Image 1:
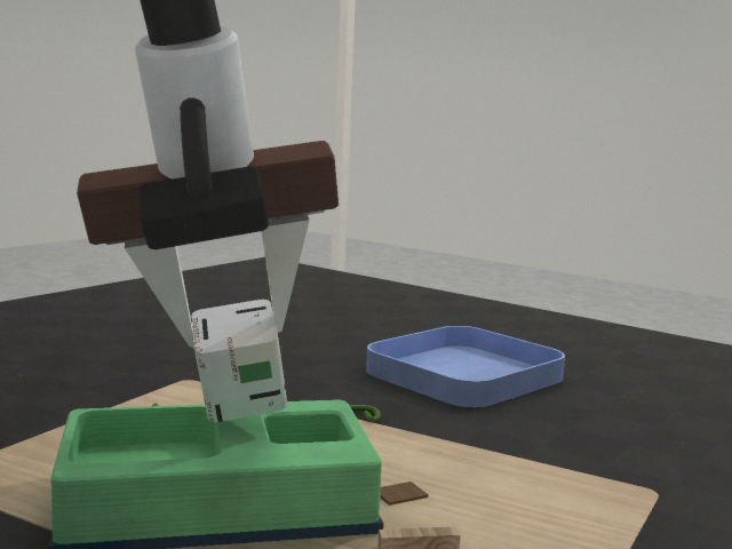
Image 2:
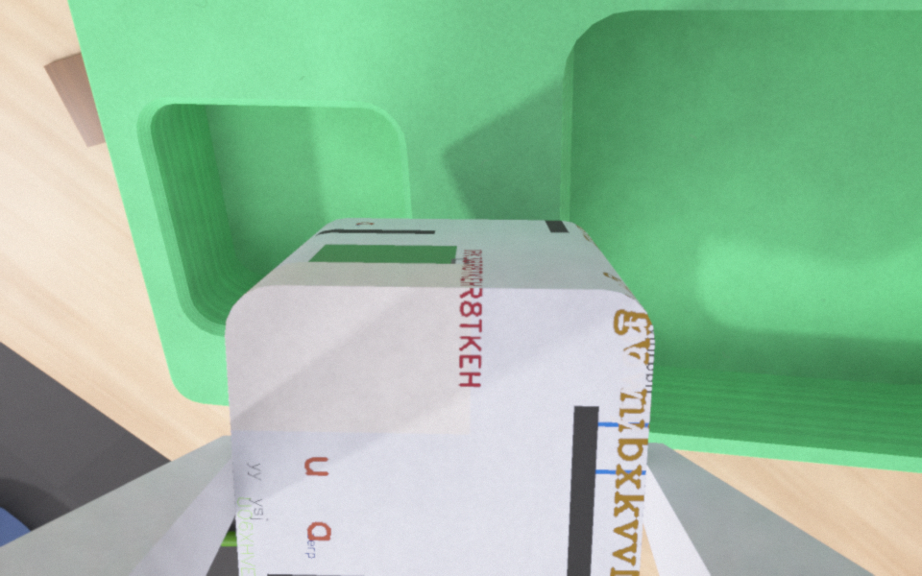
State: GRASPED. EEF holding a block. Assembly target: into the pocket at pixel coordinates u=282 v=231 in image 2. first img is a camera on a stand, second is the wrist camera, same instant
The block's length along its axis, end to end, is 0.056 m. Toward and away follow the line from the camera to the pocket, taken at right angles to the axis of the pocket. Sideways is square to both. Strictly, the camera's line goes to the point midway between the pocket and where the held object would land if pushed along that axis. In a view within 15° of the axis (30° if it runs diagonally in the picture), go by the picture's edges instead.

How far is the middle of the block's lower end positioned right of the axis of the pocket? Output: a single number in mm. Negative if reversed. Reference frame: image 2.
43.3

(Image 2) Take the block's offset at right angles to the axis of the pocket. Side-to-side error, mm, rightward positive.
43.3 mm

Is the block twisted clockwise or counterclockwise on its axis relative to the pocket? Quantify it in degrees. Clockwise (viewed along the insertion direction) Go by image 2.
clockwise, 1°

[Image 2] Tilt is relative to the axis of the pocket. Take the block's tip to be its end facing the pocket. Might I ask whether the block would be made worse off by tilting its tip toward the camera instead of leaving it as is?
No

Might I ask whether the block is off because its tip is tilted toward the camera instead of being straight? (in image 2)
No
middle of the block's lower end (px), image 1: [245, 392]
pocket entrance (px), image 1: [306, 426]
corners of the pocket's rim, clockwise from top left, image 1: [262, 413], [338, 410], [354, 439], [271, 443]
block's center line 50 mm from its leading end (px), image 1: [235, 332]
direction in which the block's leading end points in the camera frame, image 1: [0.06, 0.87, 0.50]
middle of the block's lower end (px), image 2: [452, 354]
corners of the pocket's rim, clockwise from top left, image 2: [138, 105], [394, 111], [414, 344], [193, 327]
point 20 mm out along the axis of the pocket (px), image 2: [244, 275]
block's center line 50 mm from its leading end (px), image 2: [440, 466]
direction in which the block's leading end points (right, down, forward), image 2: [0.02, -0.23, 0.97]
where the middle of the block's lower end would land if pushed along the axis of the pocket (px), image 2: [472, 300]
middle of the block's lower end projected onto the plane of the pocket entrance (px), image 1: [244, 421]

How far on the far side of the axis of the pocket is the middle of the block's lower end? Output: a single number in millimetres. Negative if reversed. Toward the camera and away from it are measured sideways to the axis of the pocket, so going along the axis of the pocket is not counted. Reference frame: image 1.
8.9

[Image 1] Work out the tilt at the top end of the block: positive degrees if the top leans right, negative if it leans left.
-8°

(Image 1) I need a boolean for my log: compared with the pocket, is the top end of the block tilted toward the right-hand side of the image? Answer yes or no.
no

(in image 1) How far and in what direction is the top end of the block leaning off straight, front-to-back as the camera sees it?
18° toward the camera

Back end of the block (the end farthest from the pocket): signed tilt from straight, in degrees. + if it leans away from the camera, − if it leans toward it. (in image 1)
-18°
